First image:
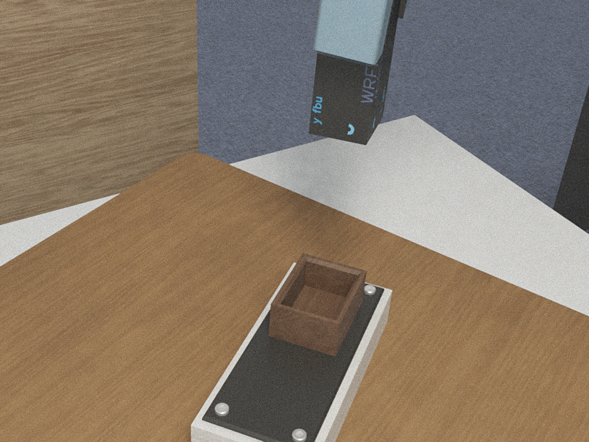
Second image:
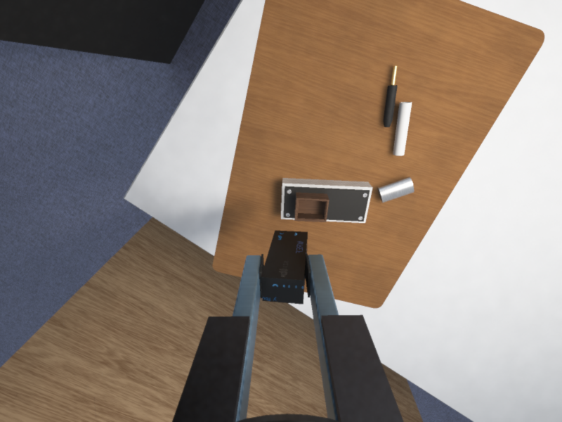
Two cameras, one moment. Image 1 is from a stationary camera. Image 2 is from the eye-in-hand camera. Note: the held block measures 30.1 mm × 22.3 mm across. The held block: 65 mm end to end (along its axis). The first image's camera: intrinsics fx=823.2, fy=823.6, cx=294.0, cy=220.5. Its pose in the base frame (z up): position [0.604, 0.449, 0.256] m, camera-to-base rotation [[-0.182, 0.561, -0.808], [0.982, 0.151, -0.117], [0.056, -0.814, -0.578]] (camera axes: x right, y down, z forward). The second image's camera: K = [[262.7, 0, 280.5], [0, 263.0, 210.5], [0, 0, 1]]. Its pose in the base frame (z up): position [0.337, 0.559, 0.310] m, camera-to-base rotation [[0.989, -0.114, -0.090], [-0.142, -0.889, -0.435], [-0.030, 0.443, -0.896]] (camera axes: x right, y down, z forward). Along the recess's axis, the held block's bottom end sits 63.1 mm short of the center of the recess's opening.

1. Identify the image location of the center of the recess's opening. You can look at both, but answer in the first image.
[320, 286]

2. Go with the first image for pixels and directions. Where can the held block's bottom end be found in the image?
[346, 125]

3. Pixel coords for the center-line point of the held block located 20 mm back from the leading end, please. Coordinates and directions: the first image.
[353, 76]

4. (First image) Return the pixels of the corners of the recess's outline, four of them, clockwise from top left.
[306, 258], [357, 272], [334, 317], [280, 301]

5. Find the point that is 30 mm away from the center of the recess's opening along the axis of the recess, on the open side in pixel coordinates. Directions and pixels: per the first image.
[325, 227]

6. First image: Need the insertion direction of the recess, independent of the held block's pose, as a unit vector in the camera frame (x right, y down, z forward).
[-0.06, 0.81, 0.58]

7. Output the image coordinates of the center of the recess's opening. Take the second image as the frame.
[311, 210]

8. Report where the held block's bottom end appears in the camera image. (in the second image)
[291, 241]

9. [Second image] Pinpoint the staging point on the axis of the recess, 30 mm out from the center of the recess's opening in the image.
[313, 223]

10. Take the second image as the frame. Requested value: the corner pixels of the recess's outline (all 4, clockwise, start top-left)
[298, 200], [326, 202], [323, 220], [297, 218]

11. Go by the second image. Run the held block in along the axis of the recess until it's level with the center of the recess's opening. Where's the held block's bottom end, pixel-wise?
[290, 211]

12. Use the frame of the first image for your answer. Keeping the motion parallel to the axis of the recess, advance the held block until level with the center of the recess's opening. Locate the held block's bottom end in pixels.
[333, 253]

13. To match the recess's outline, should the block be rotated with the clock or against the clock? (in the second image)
with

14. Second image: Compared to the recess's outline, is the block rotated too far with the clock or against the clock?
against

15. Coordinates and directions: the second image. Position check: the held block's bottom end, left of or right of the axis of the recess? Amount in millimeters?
left, 23.5 mm

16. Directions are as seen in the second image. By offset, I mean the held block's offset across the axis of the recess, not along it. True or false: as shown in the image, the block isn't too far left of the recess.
False

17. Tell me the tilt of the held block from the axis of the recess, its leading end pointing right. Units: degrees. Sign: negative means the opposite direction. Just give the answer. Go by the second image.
6

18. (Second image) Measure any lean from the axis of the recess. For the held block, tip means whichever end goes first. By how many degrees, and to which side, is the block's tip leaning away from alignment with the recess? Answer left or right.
6 degrees, right

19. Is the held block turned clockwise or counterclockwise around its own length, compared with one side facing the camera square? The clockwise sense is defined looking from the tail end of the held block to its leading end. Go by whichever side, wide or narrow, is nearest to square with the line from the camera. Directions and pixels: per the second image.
counterclockwise

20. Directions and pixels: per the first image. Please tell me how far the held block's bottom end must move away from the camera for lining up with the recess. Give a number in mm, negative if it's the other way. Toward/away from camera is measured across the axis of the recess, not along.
-23.2

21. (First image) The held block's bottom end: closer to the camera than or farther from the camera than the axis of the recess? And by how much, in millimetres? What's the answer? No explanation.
farther, 23.2 mm

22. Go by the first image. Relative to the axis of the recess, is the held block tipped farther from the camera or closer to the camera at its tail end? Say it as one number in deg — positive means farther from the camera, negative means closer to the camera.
6

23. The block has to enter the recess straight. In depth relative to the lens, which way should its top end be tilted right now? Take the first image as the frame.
Toward the lens

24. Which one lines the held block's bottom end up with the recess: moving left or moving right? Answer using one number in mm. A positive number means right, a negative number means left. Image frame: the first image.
-4.1

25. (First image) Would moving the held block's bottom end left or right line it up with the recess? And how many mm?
left, 4.1 mm
